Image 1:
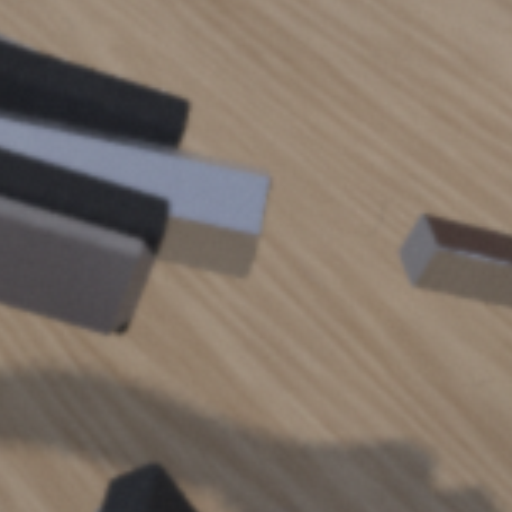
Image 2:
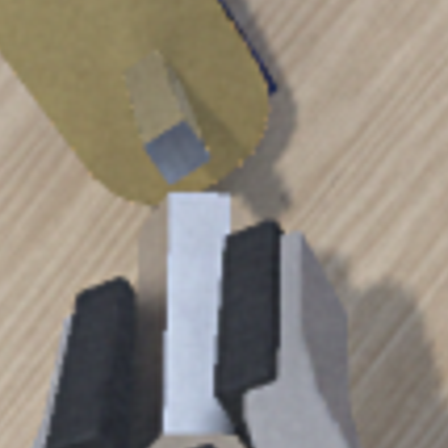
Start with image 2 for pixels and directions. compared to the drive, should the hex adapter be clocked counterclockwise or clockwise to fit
counterclockwise
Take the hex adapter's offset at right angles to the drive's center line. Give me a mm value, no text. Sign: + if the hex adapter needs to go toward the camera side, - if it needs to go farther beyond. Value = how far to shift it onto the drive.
2.6
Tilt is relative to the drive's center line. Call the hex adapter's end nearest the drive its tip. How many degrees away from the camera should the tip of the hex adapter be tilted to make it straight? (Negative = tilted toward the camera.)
15°
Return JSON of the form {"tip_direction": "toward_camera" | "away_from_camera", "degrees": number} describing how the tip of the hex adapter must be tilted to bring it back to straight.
{"tip_direction": "away_from_camera", "degrees": 15}
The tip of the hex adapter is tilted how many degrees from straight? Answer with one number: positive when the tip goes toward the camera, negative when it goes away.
+15°
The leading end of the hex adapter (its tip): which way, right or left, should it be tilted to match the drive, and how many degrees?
Left, 12°
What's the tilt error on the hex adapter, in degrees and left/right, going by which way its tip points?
12° right
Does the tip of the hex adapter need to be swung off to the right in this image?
No.
